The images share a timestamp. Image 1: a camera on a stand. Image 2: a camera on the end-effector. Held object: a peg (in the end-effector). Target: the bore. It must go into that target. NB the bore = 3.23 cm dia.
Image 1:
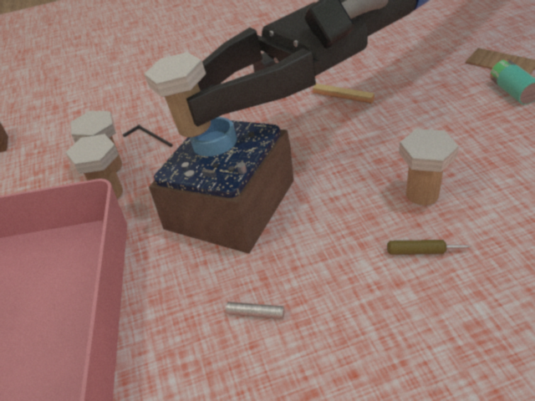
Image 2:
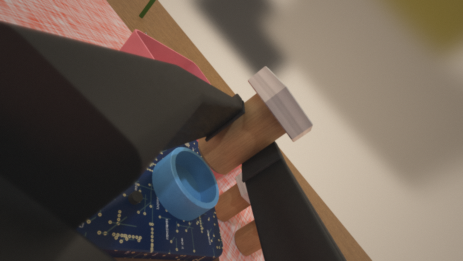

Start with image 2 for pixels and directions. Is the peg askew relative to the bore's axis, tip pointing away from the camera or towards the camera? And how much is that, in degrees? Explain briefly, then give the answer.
If it were straight, the peg would be seen about 67° from end-on
It's seen about 68° from end-on
Its rear end leans 68 - 67 = 1° away from the camera, so its tip points towards the camera
=> 1 degree towards

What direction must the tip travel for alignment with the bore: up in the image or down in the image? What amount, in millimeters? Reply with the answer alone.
3.9 mm down

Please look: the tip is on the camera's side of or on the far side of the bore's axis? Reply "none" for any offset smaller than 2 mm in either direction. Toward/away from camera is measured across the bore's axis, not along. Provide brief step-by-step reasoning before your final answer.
Image 2: tip at (211, 156), bore at (197, 175)
Image 1: tip at (195, 128), bore at (211, 129)
Let g be the gap along the axis, d the offset away from image 2's camera, and s the offset downward in image 2
s ≈ -3.9 mm
In image 2 it looks 12.9 mm out along the axis: 0.87 g + 0.49 d + 0.01 s = 12.9
In image 1 it looks -12.1 mm across the axis (right is positive): -1.0 d - 0.06 s = -12.1
Solving: g = 7.9 mm, d = 12.3 mm
=> far side
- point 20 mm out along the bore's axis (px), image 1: (204, 108)
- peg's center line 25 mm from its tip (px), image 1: (185, 102)
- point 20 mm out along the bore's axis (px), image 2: (225, 155)
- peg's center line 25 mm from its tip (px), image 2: (244, 132)
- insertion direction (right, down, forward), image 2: [-0.78, 0.58, 0.24]
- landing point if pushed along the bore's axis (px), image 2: (201, 163)
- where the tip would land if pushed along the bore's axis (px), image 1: (197, 136)

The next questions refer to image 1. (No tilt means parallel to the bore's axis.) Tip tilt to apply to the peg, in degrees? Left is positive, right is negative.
+2°

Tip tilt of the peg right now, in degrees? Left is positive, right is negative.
-2°
